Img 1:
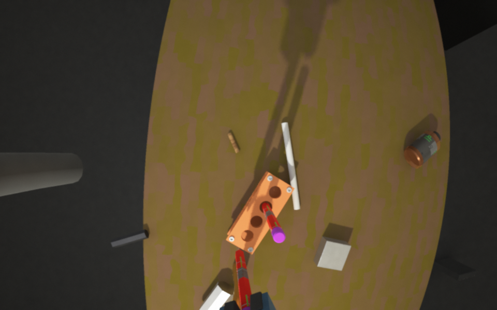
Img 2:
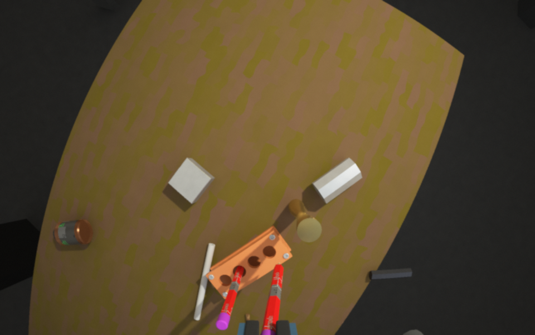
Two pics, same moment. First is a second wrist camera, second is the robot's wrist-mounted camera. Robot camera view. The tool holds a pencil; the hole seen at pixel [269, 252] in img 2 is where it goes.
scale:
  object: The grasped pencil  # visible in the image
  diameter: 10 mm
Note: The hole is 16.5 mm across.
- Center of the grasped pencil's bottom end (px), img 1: (238, 249)
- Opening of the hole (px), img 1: (247, 235)
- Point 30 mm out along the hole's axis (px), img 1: (247, 243)
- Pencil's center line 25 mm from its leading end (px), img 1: (239, 256)
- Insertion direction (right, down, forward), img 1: [-0.02, 0.01, 1.00]
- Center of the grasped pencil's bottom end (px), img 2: (279, 263)
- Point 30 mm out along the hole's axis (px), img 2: (268, 260)
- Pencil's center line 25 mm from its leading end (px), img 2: (278, 271)
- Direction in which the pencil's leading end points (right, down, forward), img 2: [0.09, 0.00, 1.00]

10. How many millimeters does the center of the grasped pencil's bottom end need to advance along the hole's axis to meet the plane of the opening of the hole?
Unclear from this far: probably 21 to 55 mm. A closer look would settle it.
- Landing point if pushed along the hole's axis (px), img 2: (278, 252)
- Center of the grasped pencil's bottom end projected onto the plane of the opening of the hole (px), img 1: (239, 238)

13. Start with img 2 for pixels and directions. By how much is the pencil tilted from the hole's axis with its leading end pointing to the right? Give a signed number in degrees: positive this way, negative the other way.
4

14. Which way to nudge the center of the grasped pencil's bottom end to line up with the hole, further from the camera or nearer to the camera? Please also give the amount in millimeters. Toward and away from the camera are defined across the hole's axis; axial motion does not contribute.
0.4 mm nearer

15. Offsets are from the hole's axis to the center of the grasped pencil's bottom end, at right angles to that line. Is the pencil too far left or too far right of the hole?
right

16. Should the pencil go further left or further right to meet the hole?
left

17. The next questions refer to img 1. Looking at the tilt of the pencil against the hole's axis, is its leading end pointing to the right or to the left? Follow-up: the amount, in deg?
4° left

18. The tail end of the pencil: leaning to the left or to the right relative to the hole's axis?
Right

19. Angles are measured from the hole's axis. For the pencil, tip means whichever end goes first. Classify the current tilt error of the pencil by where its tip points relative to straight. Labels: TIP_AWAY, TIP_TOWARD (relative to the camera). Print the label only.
TIP_AWAY

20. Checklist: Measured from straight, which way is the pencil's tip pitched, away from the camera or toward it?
The tip is pitched 2° away from the camera.
